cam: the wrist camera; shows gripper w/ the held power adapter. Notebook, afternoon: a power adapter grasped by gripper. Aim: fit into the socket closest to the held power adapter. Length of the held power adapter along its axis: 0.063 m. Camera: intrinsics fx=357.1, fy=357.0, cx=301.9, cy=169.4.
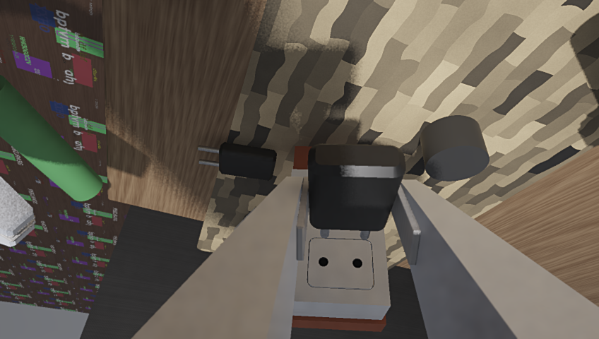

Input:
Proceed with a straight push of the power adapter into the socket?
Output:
Yes. It's lined up and straight, so push it straight in.
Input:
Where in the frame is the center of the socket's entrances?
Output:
[340, 262]
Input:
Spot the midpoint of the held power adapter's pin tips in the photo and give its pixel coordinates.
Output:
[344, 235]
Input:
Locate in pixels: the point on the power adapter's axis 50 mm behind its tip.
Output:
[353, 177]
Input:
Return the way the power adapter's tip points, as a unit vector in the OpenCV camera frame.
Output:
[0.03, 0.57, 0.82]
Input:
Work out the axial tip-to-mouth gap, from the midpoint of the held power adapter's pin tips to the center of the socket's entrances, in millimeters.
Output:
35.3 mm
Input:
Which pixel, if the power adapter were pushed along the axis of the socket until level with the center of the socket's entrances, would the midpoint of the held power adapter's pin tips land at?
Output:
[340, 262]
